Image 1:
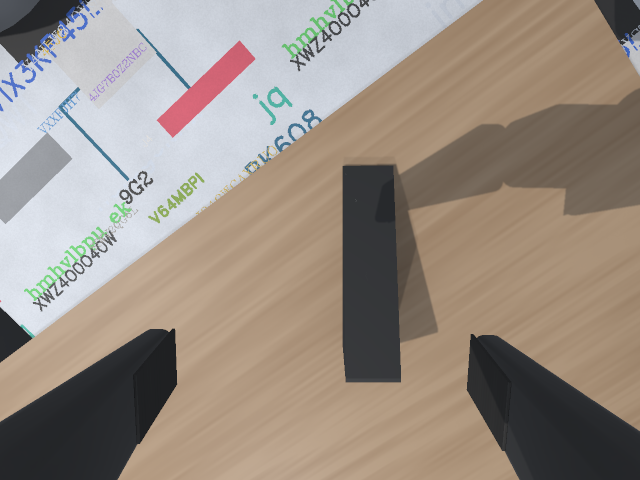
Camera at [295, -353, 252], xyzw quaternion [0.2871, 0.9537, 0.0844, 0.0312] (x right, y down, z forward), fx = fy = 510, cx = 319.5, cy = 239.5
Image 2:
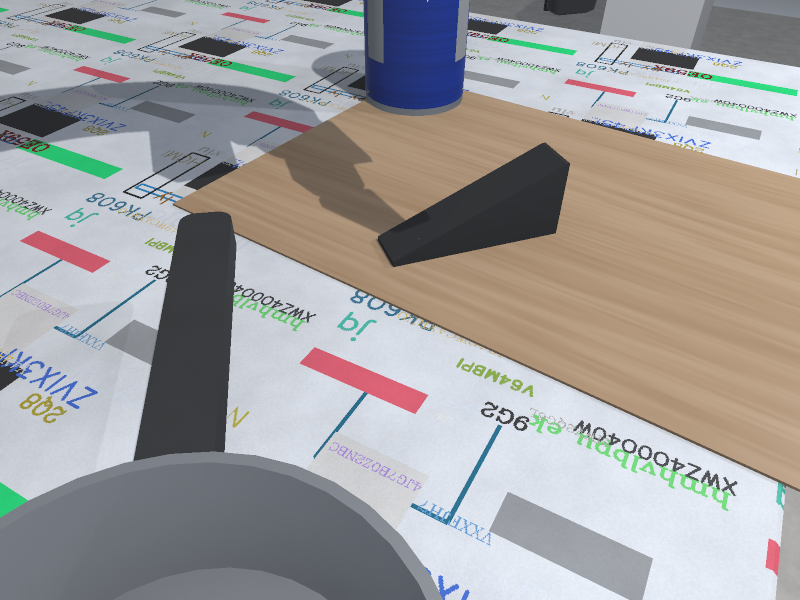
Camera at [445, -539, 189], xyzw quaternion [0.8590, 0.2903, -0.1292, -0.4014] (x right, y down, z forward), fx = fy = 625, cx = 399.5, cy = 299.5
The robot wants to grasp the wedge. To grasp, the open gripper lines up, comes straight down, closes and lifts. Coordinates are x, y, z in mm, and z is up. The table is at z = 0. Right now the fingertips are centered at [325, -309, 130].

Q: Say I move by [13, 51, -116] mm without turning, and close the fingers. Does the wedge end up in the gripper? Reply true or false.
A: true

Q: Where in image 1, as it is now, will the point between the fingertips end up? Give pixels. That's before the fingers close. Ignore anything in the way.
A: [358, 357]

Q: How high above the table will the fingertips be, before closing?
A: 14 mm
